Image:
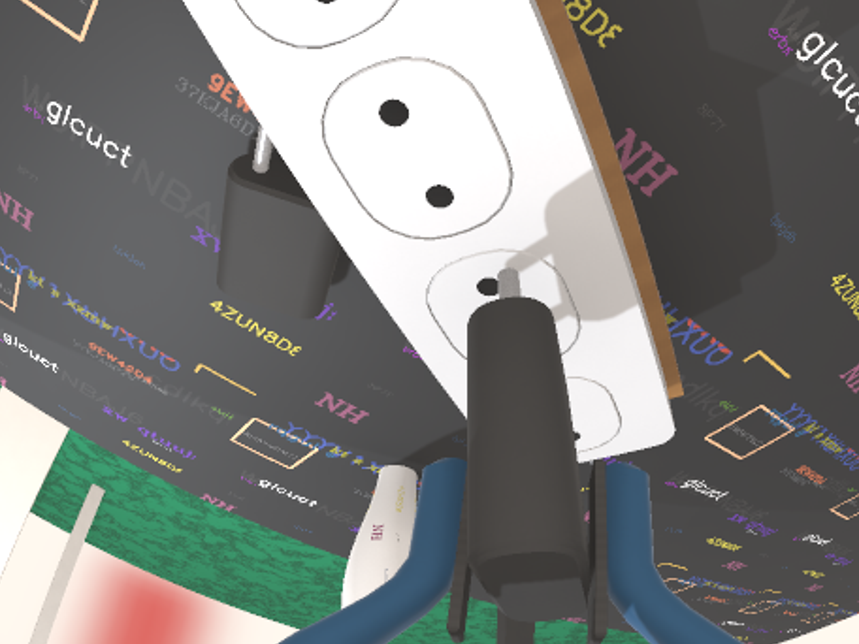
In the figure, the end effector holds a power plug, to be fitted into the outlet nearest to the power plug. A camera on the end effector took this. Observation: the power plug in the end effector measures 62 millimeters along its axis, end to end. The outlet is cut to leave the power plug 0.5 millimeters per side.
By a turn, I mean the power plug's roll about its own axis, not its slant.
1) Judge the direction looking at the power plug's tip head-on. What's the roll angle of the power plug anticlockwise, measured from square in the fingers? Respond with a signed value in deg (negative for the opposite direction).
-10
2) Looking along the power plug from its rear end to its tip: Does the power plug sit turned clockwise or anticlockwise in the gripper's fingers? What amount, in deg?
Anticlockwise, 10°
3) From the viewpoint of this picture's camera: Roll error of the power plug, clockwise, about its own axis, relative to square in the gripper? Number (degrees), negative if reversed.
-10
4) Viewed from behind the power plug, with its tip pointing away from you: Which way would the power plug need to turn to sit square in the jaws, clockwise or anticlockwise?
Clockwise
